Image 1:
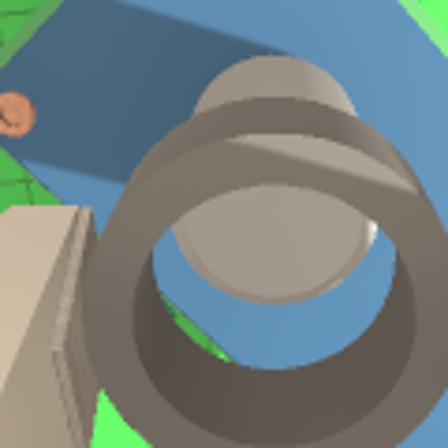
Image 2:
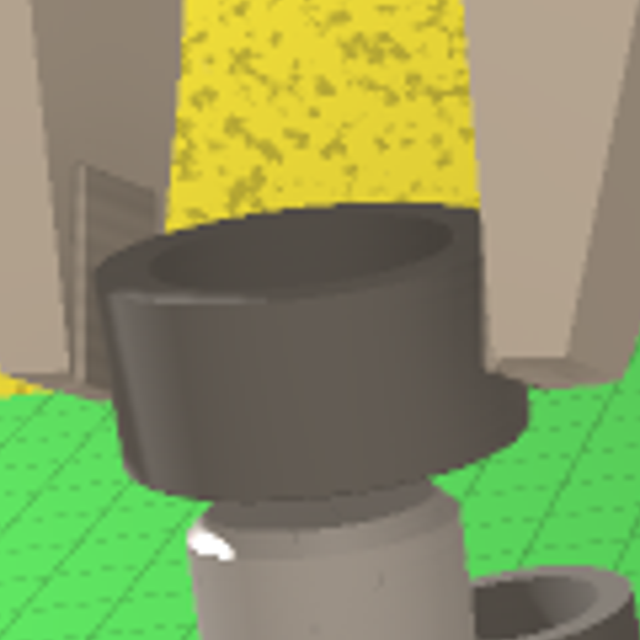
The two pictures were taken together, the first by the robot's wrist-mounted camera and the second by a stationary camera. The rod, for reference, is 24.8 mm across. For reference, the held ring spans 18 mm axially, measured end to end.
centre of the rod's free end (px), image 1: x=274, y=214
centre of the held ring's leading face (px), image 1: x=274, y=260
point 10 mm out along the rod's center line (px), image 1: x=274, y=245
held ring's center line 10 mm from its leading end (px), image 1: x=274, y=293
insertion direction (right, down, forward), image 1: [0.00, -0.42, 0.91]
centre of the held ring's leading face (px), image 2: x=329, y=442
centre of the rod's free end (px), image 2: x=320, y=500
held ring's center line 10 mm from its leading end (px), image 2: x=313, y=336
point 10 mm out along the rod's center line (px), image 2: x=306, y=393
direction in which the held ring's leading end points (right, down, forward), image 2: [0.07, 0.93, 0.35]
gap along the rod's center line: 4 mm
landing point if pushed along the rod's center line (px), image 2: x=335, y=488
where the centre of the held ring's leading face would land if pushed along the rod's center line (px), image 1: x=274, y=246
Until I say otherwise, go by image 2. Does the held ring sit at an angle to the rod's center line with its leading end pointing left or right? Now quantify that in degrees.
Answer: 1° right
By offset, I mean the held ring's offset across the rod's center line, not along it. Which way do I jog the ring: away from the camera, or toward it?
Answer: toward
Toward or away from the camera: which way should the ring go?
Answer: Toward the camera
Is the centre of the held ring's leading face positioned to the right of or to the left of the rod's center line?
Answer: right
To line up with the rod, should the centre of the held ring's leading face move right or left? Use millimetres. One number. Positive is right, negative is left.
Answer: -1
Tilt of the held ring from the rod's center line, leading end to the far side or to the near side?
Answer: far side
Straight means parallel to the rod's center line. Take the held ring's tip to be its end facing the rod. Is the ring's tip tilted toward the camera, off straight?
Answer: No.
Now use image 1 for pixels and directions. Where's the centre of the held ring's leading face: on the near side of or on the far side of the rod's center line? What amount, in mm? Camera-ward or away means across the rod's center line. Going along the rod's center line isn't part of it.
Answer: 4 mm to the far side
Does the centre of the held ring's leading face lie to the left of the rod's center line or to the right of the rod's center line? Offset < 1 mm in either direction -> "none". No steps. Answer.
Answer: none
